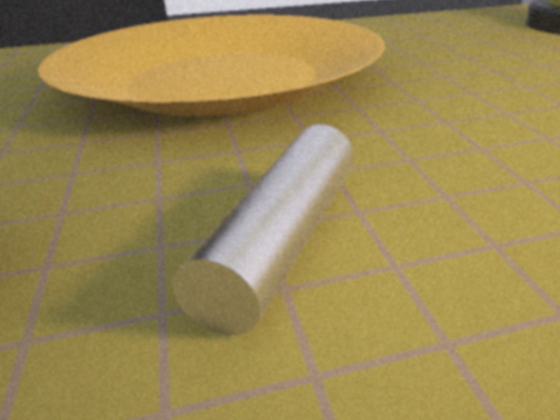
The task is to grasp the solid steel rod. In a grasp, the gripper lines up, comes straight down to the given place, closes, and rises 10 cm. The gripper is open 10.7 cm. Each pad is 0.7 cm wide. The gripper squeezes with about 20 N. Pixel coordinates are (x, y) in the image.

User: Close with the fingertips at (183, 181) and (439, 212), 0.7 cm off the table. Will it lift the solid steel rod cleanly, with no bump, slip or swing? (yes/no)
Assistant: yes
